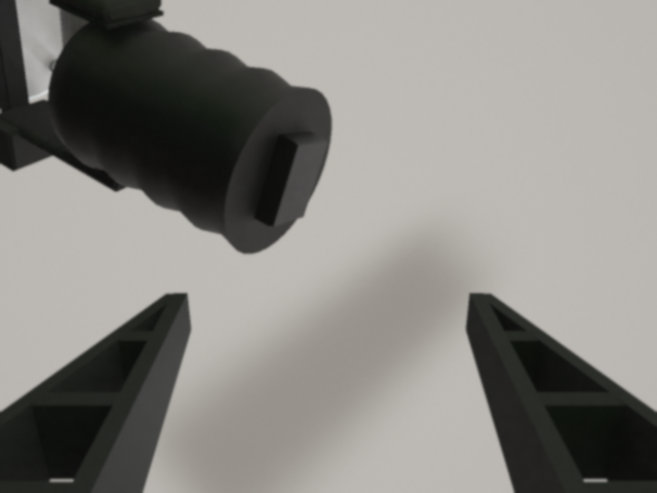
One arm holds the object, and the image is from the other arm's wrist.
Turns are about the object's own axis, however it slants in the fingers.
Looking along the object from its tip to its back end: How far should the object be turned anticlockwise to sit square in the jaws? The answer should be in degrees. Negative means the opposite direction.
+17
